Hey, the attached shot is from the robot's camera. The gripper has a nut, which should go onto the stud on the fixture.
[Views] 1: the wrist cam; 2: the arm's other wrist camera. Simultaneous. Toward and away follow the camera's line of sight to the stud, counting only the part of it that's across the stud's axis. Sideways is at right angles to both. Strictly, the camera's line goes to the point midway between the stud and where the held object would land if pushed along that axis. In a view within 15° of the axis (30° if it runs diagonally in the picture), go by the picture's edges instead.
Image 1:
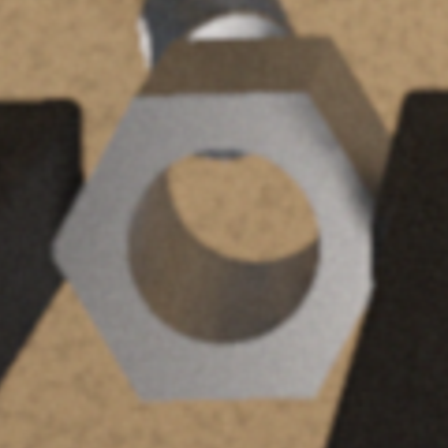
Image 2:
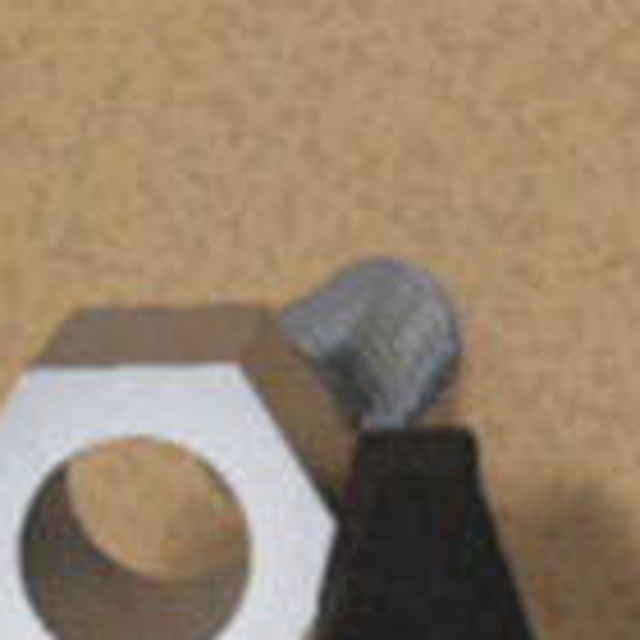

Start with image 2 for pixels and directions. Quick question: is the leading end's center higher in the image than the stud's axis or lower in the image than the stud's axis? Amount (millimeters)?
Higher, 2.0 mm
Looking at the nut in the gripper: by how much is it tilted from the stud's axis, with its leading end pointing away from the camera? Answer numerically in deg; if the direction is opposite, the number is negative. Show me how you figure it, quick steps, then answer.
Leading end at (175, 469)
10 mm back along its center line: (146, 530)
If it were straight, that would be at (100, 526)
The difference has a component of 31.2 px nearer to the camera
At about 11.71 px/mm, that's 31.2 / 11.71 = 2.7 mm
Its back end leans asin(2.7 / 10) = 16° that way, so its leading end points further from the camera
Answer: 16
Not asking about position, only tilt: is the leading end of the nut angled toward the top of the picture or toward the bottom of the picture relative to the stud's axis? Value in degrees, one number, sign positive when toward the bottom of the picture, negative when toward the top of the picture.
-13
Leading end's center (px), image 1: (256, 172)
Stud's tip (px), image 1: (235, 87)
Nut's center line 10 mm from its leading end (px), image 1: (233, 225)
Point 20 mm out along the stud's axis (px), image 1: (265, 171)
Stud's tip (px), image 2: (266, 432)
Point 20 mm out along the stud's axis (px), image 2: (134, 536)
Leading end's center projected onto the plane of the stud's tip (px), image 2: (265, 401)
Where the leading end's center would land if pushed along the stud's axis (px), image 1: (235, 112)
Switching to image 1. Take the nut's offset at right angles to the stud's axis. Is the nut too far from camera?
Yes
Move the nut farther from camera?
No
